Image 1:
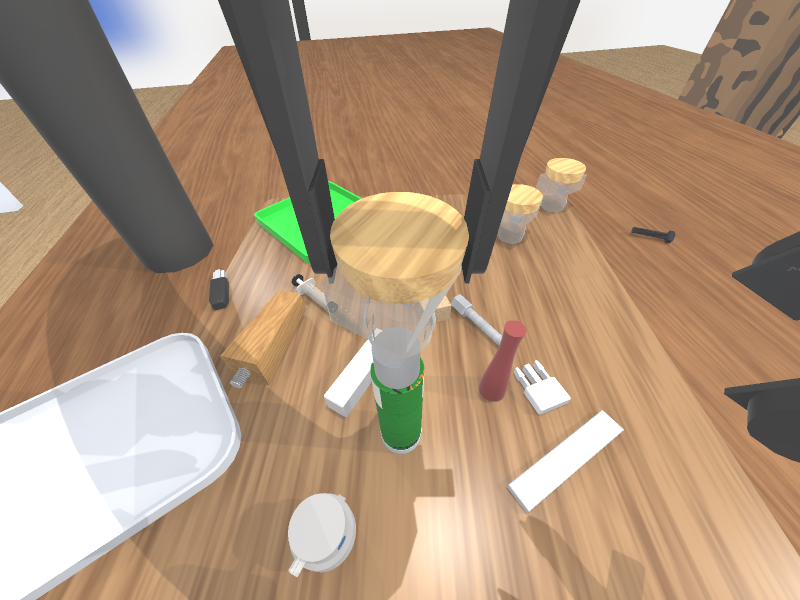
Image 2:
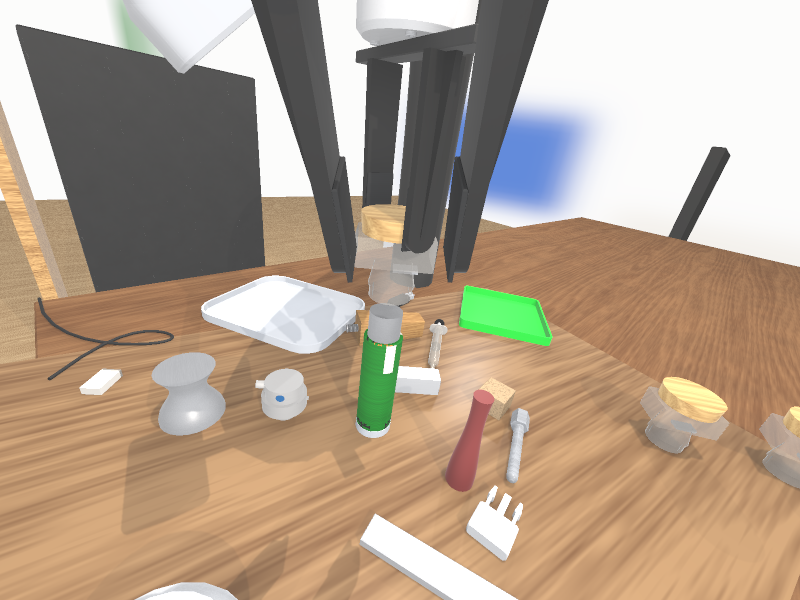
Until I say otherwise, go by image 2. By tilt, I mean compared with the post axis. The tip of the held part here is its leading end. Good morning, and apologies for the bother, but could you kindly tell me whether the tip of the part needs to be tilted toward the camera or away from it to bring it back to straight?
Toward
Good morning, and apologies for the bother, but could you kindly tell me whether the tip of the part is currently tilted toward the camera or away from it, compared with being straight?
Away
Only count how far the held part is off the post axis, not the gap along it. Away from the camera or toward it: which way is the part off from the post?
toward
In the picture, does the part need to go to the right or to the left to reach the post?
It needs to go to the left.
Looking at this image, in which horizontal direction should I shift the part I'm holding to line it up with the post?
To the left.
